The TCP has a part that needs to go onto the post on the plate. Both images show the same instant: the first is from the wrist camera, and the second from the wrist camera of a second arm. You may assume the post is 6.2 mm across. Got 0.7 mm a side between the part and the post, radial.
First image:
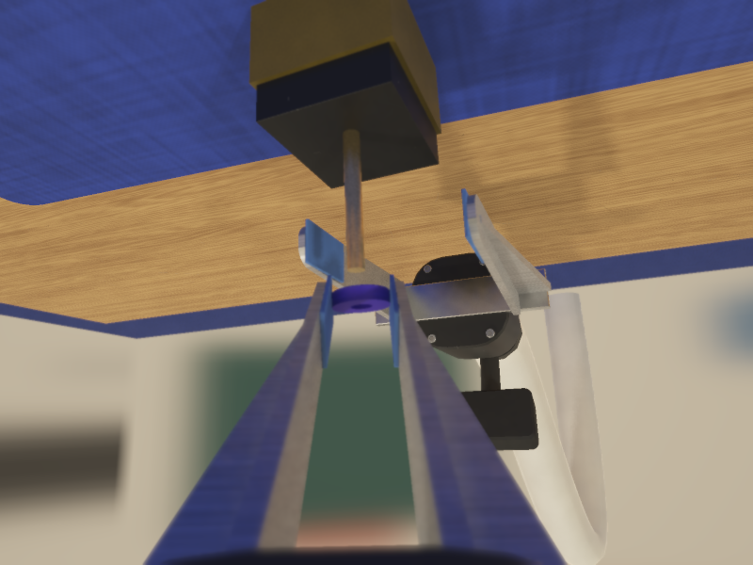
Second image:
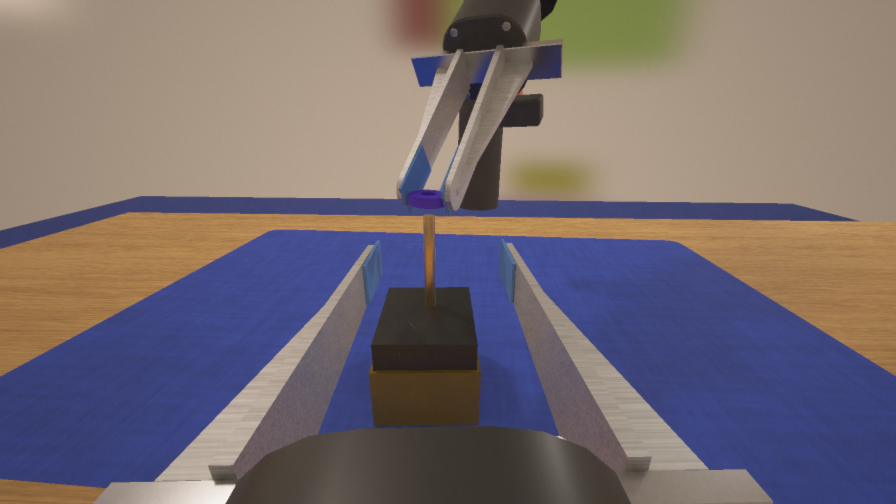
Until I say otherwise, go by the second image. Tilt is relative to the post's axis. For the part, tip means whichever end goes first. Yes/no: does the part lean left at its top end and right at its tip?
no
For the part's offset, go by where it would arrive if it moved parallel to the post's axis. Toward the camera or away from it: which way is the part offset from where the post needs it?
Toward
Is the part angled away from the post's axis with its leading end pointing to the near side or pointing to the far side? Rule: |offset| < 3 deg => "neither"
neither
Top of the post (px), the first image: [356, 270]
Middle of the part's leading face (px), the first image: [360, 292]
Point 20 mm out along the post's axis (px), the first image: [358, 328]
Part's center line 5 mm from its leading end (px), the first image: [361, 306]
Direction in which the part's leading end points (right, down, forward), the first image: [-0.08, -0.96, 0.26]
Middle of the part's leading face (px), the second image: [428, 203]
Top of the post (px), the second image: [428, 215]
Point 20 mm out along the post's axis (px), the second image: [428, 176]
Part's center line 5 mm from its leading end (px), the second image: [428, 194]
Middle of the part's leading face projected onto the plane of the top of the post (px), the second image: [428, 217]
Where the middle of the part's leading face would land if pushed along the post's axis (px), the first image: [359, 272]
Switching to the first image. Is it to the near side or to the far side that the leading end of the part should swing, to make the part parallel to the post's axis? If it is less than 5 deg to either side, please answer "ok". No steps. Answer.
ok
